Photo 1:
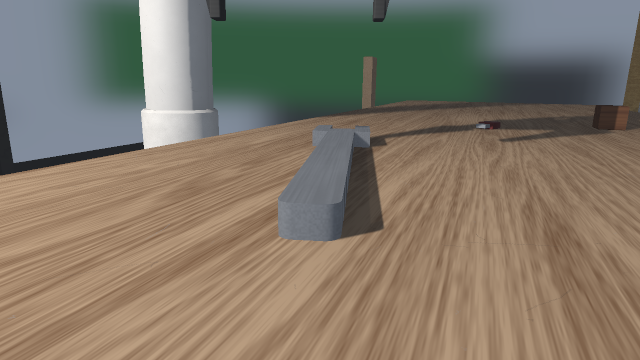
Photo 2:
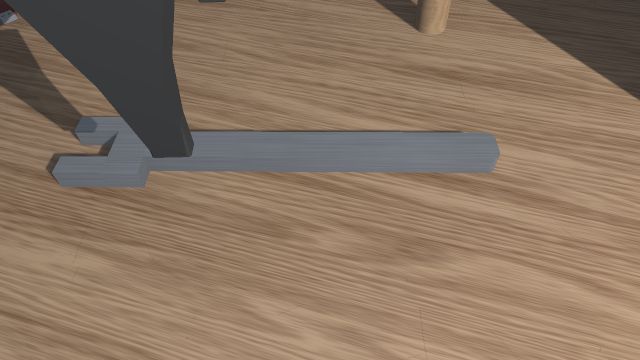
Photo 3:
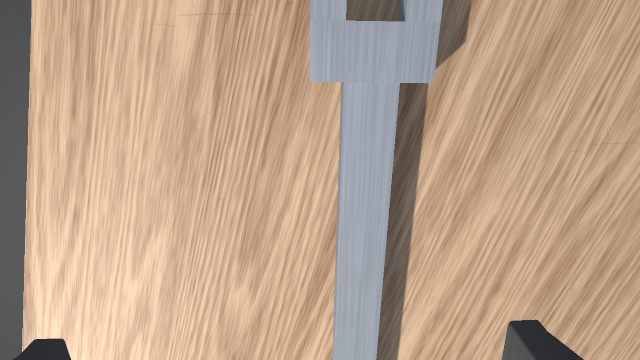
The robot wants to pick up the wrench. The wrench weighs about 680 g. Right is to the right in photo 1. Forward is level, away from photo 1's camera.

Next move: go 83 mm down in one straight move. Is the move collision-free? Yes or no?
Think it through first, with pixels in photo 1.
Path of the gripper's tip: (297, 19) to (297, 142)
Height above the table: 93 mm to 10 mm
Nothing is in the way.
Answer: Yes
